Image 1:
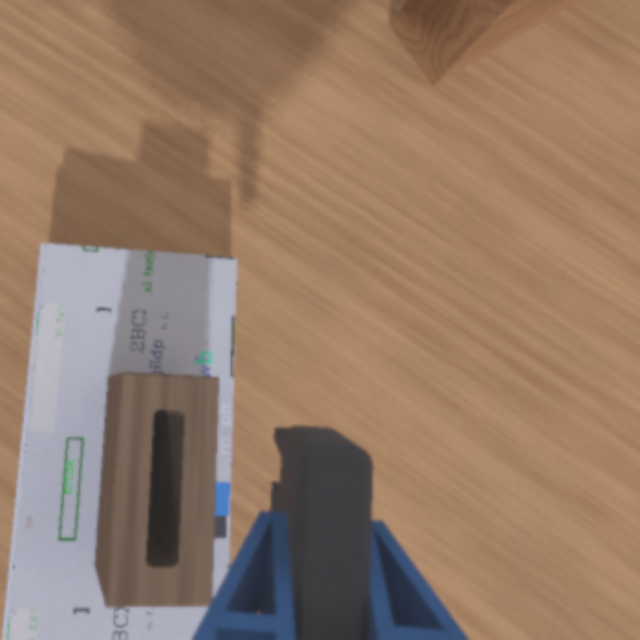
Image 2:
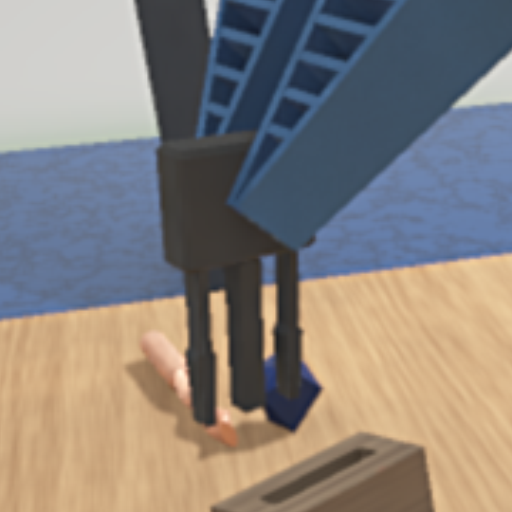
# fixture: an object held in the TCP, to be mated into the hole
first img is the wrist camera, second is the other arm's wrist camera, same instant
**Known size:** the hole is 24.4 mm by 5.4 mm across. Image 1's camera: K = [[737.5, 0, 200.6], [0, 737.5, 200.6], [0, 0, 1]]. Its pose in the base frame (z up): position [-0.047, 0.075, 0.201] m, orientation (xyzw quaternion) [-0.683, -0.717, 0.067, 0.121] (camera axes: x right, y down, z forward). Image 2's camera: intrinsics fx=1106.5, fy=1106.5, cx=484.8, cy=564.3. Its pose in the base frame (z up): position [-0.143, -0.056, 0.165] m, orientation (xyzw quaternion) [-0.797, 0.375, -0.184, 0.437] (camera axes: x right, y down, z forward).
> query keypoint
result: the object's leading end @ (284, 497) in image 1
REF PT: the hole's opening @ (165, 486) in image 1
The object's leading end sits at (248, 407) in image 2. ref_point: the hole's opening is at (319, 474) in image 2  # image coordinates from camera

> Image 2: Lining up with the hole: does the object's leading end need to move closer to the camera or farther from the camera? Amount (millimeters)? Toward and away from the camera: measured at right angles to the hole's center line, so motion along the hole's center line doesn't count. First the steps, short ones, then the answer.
Tip at (248, 407), hole at (319, 474)
Gap along the axis ≈ 9.7 mm
Pushed straight in, it lands at (259, 456)
Its miss has a component of 29.9 px farther from the camera
Scale that way ≈ 2.08 px/mm
Offset = 29.9 / 2.08 = 14.4 mm
So: 14.4 mm closer
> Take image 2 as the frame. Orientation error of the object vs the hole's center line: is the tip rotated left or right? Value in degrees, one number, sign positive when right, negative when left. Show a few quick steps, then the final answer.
Tip at (248, 407)
30 mm back along its center line: (242, 245)
If it were straight, that would be at (208, 241)
The difference has a component of 32.7 px right
At about 6.03 px/mm, that's 32.7 / 6.03 = 5.4 mm
Its tail end leans asin(5.4 / 30) = 10° that way, so its tip points left
So: -10
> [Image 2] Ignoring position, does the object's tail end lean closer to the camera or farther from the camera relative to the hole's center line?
Closer
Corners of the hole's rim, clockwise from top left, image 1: (153, 409), (185, 410), (178, 567), (145, 567)
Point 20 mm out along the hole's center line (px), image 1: (187, 502)
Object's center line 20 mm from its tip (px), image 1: (299, 528)
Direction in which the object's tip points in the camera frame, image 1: [0.02, 0.19, 0.98]
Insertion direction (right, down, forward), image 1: [-0.20, 0.25, 0.95]
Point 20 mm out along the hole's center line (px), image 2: (296, 366)
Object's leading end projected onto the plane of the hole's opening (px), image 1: (267, 489)
